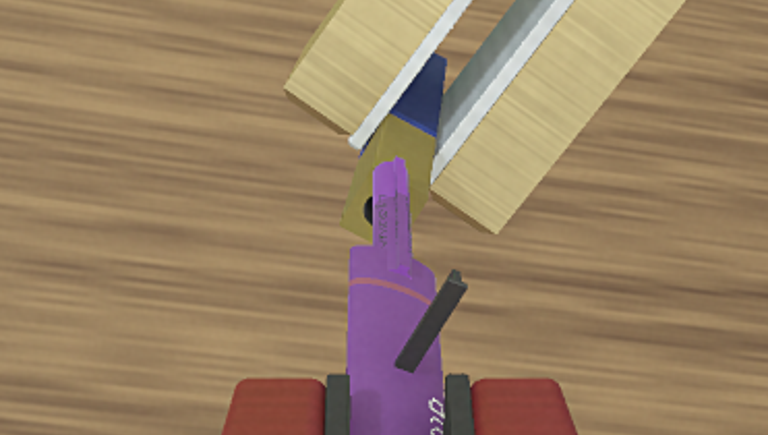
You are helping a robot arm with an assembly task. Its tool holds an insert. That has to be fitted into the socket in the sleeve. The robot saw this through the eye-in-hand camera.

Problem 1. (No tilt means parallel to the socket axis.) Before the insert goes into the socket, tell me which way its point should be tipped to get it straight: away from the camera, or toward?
Away

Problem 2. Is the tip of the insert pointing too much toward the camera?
Yes

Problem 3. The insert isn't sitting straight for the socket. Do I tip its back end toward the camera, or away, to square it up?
Toward

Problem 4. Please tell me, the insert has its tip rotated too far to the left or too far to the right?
Too far to the left.

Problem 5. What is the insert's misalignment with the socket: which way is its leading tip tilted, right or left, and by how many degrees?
Left, 8 degrees

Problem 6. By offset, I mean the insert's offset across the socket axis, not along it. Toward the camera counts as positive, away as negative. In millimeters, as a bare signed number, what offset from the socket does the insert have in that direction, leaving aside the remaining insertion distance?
4.5
